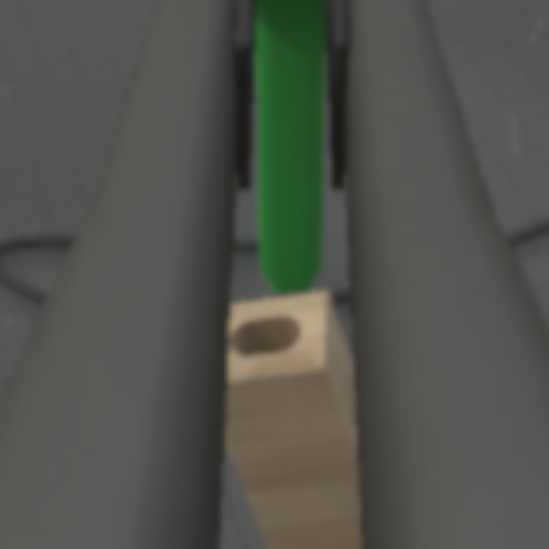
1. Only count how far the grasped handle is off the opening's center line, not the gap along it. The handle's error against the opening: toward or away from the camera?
Toward
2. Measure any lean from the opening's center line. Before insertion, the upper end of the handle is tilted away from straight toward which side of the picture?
Right
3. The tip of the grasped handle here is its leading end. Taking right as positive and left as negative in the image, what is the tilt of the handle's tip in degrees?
-14°
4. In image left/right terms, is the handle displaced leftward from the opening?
No
